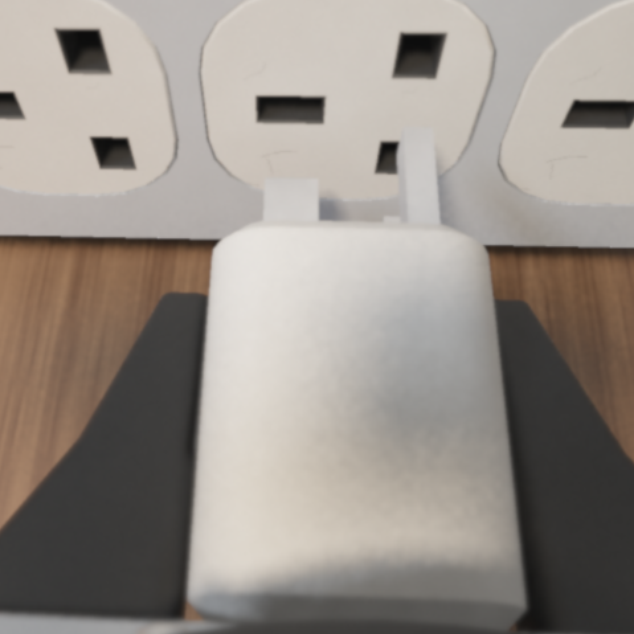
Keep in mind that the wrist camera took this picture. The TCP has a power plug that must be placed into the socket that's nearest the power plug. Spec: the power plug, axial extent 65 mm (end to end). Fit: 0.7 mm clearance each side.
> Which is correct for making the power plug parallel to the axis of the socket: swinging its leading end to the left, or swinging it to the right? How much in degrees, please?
0°
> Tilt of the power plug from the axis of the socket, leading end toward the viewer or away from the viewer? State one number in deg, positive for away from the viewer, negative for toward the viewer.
0
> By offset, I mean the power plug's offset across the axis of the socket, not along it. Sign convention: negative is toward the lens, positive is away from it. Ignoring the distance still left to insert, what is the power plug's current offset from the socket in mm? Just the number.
8.9
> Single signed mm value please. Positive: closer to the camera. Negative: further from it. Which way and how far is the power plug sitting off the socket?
-8.9
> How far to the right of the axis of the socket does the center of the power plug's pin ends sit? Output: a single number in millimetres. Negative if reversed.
-0.3
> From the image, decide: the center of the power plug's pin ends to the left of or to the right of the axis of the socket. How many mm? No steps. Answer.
left, 0.3 mm
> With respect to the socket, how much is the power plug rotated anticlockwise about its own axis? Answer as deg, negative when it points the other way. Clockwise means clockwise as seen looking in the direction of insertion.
0
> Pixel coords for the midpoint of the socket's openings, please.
x=341, y=110
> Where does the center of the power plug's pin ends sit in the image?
x=340, y=184
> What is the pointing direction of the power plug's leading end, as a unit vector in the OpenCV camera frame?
[0.04, -0.89, 0.45]
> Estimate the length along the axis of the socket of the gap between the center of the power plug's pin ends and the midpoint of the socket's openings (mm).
6.7 mm
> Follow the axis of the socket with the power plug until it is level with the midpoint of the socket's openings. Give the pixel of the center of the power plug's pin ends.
x=340, y=149
